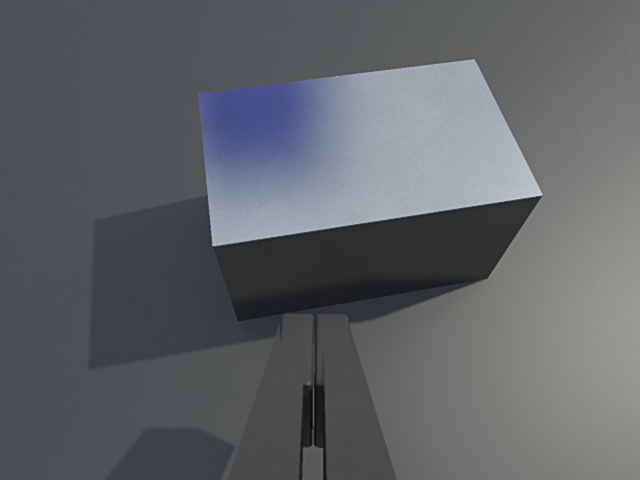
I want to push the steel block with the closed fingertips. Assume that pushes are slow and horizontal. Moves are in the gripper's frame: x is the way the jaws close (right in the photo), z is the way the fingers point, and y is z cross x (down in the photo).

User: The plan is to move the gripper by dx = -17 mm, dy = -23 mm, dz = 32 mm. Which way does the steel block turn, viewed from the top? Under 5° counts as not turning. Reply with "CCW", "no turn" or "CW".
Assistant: CW

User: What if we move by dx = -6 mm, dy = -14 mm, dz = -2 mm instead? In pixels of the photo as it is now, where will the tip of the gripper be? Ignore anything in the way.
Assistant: [286, 295]
